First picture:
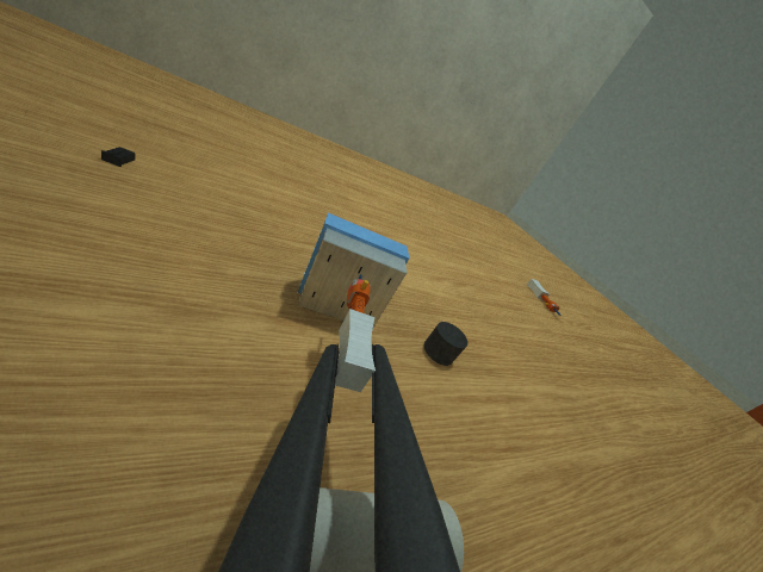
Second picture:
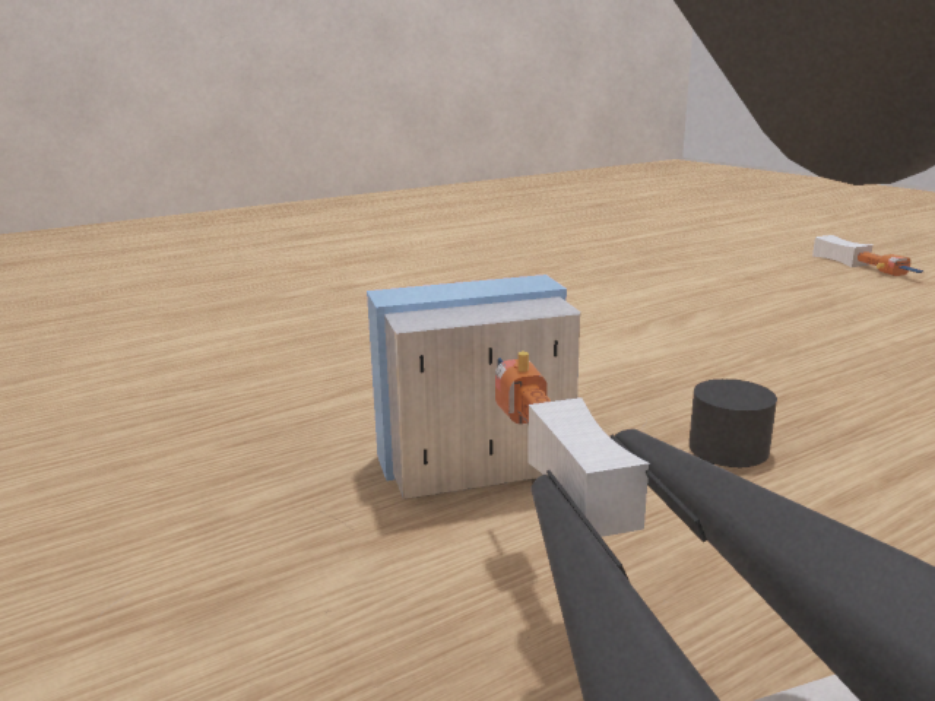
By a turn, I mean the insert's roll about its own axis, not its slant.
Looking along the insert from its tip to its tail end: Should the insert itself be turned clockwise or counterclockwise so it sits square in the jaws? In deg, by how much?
23° clockwise
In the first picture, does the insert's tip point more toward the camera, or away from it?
away
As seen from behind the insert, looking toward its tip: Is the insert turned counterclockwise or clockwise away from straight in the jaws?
clockwise
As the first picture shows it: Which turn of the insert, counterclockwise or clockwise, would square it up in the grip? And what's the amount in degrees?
23° counterclockwise
